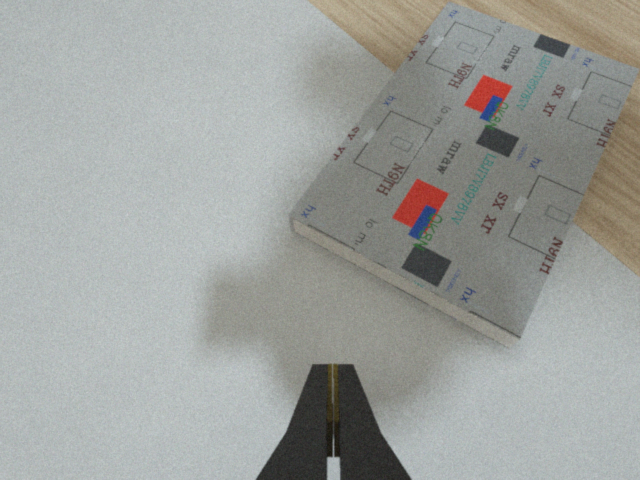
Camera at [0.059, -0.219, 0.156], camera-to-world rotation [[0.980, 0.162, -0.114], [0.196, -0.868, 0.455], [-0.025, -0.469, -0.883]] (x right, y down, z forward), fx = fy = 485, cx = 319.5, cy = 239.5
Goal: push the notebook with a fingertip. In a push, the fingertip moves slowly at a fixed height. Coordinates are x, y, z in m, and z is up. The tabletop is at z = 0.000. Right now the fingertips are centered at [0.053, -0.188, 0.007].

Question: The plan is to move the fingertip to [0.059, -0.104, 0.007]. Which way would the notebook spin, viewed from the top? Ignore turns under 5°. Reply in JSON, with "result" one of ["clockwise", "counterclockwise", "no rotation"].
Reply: {"result": "clockwise"}
